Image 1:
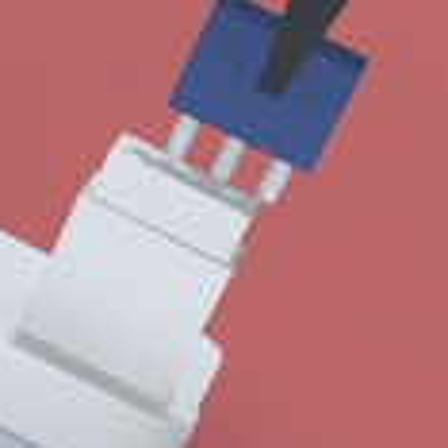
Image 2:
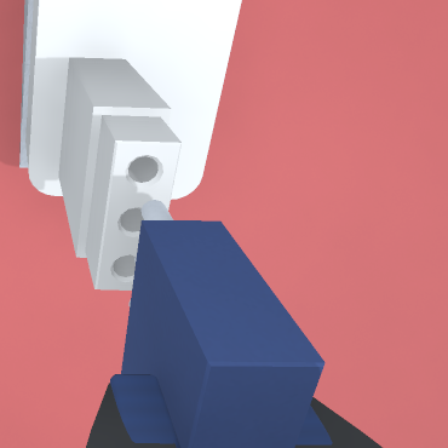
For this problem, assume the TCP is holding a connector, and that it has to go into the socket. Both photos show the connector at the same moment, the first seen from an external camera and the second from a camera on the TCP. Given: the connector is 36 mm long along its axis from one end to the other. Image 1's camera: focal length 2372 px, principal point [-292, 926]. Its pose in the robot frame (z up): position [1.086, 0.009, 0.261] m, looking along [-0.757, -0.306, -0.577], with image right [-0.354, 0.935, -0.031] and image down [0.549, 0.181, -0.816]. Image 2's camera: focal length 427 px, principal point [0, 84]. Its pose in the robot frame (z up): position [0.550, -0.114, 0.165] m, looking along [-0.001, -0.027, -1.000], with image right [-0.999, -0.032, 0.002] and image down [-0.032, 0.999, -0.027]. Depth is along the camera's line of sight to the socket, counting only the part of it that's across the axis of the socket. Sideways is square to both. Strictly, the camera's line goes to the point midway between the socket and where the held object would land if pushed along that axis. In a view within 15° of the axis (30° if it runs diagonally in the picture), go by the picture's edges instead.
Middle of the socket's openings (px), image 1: [186, 174]
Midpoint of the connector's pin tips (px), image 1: [219, 175]
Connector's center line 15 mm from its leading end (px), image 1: [249, 117]
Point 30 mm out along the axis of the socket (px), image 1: [245, 56]
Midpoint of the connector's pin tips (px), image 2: [146, 259]
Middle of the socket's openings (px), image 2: [135, 222]
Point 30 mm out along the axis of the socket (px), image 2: [197, 361]
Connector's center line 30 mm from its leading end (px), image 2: [213, 415]
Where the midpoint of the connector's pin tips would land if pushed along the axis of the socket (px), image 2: [142, 250]
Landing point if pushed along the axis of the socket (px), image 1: [215, 184]
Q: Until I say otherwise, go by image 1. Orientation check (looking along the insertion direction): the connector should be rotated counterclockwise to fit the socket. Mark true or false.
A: False
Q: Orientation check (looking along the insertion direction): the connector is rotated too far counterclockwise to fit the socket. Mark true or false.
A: True
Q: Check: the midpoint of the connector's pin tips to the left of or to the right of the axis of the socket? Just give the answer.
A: Right
